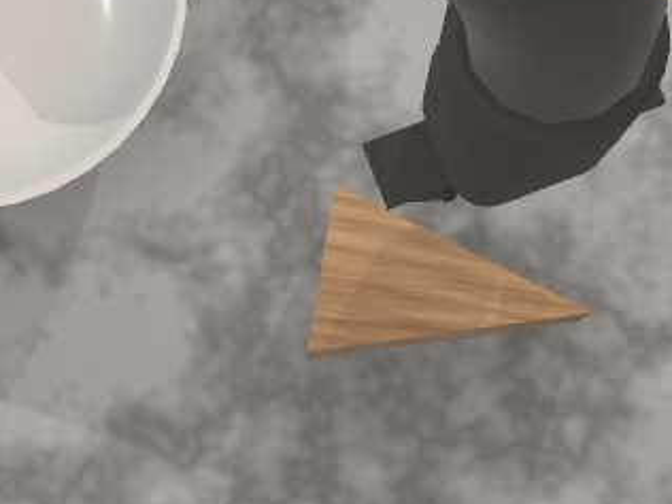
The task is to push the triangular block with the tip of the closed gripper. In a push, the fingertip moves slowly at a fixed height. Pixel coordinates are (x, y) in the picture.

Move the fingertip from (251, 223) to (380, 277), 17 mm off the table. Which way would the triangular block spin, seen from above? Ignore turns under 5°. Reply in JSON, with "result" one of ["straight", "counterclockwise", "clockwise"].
{"result": "straight"}
